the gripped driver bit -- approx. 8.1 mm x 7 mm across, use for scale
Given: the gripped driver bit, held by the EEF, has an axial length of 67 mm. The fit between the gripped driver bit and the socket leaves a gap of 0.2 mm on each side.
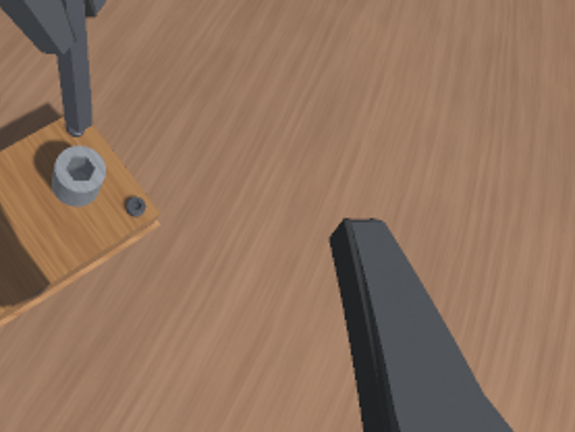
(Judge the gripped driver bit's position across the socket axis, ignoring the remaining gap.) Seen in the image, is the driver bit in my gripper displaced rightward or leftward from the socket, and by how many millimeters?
Leftward, 4 mm

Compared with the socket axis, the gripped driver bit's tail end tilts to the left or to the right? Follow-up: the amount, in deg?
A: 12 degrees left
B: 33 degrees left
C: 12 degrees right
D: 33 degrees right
A

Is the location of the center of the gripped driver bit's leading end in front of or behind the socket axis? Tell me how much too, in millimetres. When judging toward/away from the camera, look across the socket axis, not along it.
behind, 5 mm

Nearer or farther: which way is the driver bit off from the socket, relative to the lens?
Farther

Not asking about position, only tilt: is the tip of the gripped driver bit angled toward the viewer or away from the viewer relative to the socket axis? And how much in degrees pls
toward, 3 degrees

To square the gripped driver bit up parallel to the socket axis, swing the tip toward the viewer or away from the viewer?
away

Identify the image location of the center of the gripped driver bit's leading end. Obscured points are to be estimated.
(79, 120)

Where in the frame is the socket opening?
(80, 168)

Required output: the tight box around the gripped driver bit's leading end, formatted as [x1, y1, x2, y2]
[67, 110, 90, 130]

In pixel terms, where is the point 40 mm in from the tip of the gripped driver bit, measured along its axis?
(68, 11)

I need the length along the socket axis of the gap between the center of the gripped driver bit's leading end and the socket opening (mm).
18 mm

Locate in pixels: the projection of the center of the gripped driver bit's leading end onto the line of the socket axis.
(89, 139)

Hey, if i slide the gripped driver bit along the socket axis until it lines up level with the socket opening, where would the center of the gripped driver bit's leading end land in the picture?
(71, 150)
